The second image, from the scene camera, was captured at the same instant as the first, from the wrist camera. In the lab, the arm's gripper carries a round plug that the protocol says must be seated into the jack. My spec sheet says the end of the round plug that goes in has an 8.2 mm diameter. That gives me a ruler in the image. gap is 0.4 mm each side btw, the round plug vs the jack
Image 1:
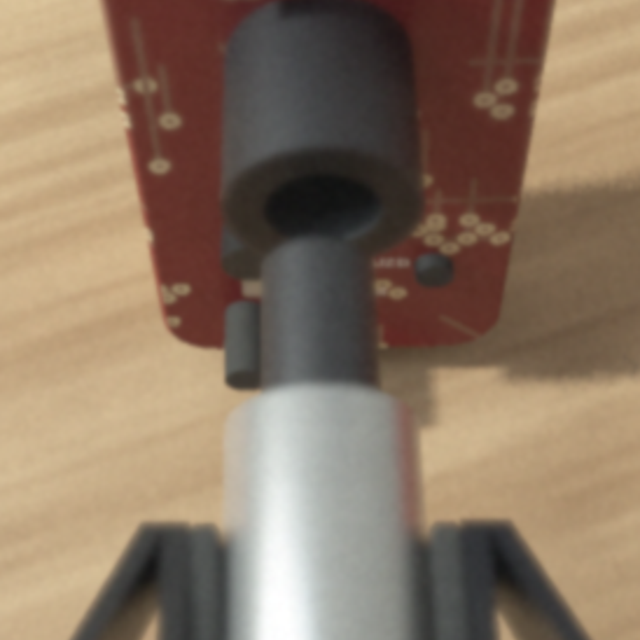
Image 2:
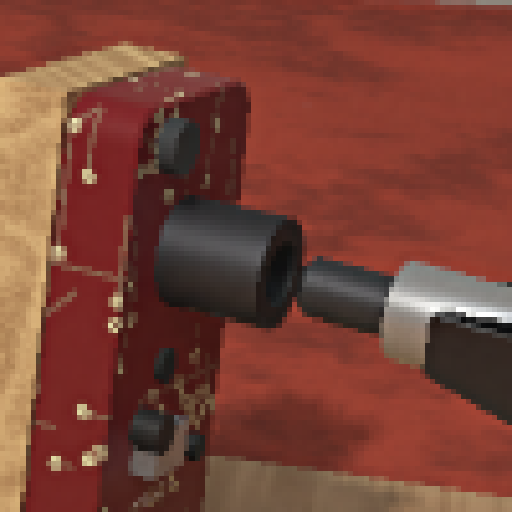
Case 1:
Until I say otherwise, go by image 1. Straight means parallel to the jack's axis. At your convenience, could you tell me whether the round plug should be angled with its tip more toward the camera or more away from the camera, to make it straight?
Away

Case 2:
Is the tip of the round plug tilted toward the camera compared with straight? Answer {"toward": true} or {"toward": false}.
{"toward": true}
